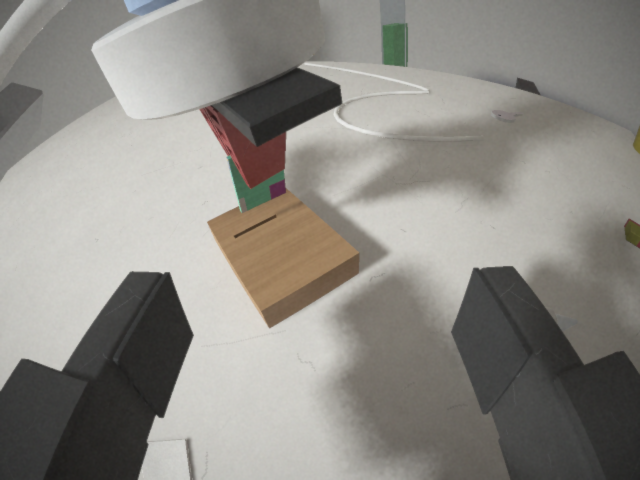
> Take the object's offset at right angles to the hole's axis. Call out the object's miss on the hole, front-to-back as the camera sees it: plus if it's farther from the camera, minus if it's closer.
+2 mm
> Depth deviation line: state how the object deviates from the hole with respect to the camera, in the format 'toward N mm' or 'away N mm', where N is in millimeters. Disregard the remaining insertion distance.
away 2 mm
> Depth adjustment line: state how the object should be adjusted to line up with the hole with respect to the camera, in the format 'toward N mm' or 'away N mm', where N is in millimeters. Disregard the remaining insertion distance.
toward 2 mm
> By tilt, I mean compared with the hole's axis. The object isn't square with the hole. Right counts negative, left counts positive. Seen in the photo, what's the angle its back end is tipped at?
-3°
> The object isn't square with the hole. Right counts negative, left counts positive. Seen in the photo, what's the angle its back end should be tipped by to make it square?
3°
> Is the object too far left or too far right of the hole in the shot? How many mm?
Right, 7 mm
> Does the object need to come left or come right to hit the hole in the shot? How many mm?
Left, 7 mm
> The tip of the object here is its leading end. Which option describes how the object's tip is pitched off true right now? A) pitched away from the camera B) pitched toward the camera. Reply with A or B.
A
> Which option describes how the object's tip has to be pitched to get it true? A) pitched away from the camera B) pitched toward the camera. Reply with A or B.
B
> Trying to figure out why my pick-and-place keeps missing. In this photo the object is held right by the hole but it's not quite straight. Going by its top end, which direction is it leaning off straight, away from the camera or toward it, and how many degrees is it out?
Toward the camera, 9°
